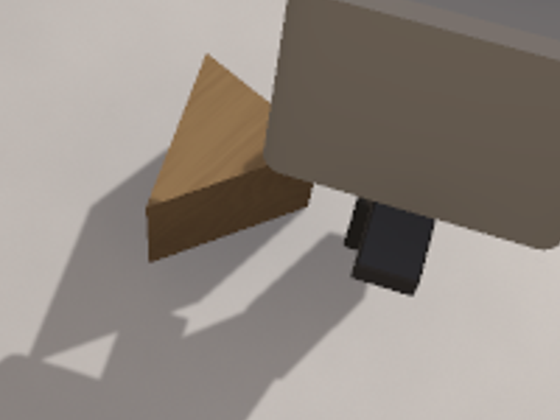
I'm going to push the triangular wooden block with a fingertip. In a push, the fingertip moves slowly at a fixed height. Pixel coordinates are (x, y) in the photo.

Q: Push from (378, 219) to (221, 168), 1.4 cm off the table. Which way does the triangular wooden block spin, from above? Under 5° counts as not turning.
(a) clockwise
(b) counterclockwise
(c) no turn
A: b
